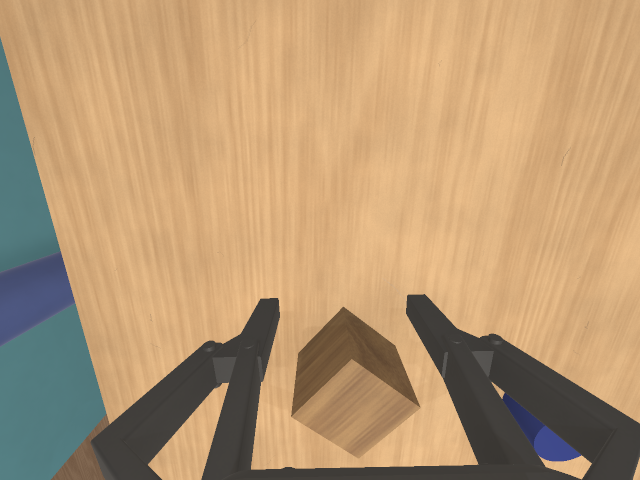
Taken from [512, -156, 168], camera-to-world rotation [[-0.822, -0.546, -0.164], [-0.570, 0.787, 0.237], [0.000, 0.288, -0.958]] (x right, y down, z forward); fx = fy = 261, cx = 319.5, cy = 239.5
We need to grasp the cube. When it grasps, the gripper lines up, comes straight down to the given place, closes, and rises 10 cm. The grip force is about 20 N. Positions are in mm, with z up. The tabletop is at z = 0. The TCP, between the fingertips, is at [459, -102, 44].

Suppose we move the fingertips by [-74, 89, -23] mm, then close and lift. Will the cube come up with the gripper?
No

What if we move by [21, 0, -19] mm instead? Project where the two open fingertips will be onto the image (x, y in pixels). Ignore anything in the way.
[254, 272] and [369, 269]

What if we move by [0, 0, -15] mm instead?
[283, 294] and [399, 291]

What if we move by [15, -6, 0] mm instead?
[260, 285] and [390, 281]

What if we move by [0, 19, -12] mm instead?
[265, 320] and [379, 317]

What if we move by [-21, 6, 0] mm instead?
[304, 335] and [427, 331]

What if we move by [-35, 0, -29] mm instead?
[330, 310] and [432, 307]
